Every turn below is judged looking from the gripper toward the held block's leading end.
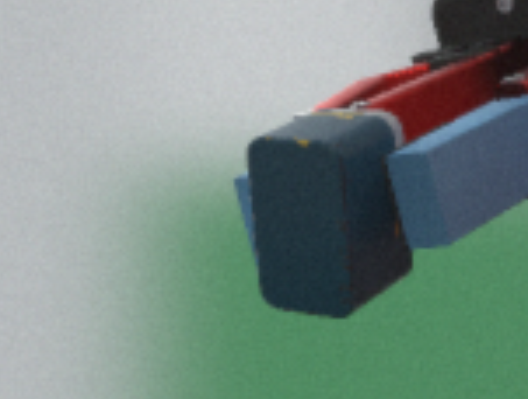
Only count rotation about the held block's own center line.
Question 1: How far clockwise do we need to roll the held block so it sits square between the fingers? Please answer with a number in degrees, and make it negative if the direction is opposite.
+12
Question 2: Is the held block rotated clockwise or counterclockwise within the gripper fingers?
counterclockwise
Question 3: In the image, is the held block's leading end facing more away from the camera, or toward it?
toward
